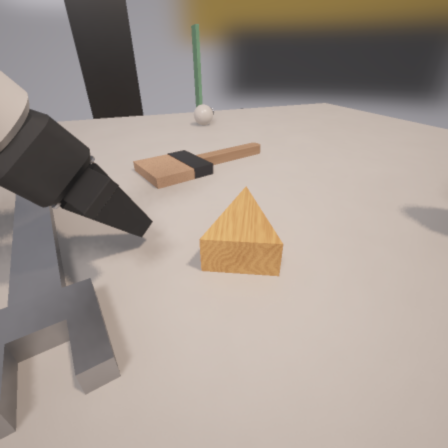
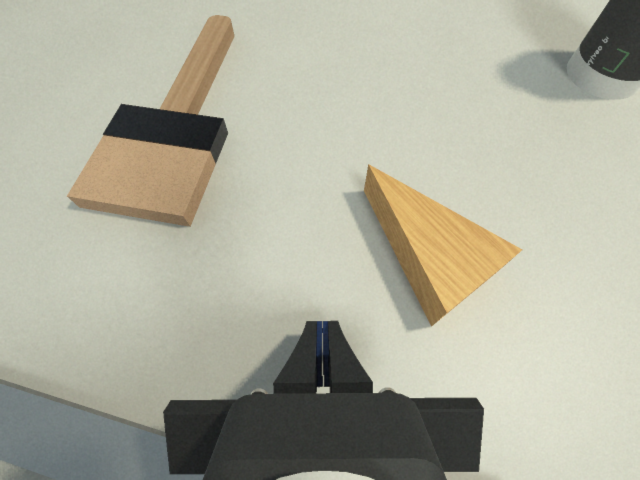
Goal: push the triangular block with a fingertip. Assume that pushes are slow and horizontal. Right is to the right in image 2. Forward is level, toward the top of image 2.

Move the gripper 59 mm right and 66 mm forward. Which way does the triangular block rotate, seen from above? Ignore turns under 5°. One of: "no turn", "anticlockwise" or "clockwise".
clockwise
